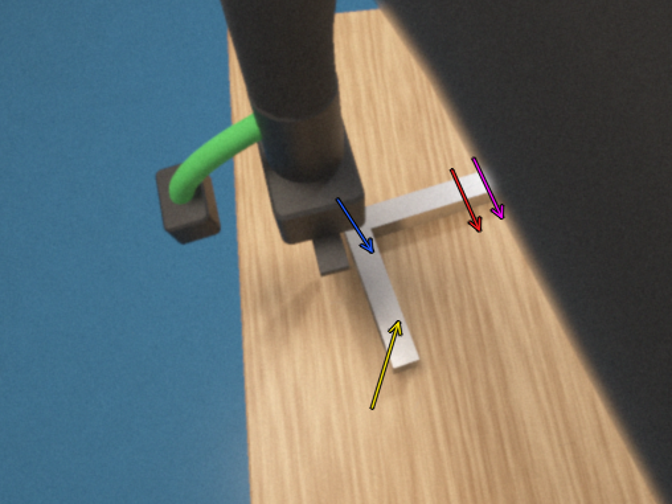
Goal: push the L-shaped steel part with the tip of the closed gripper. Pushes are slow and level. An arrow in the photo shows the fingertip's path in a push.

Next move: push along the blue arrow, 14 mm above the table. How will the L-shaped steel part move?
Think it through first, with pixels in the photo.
The push goes from (337, 199) to (371, 251).
In the photo, it goes mostly down.
The center of mass is at (413, 240).
The push's line passes left of the center of mass.
Pushing down, left of the center of mass, turns it counterclockwise.
Answer: It slides, and turns counterclockwise by about 20° (seen from above).
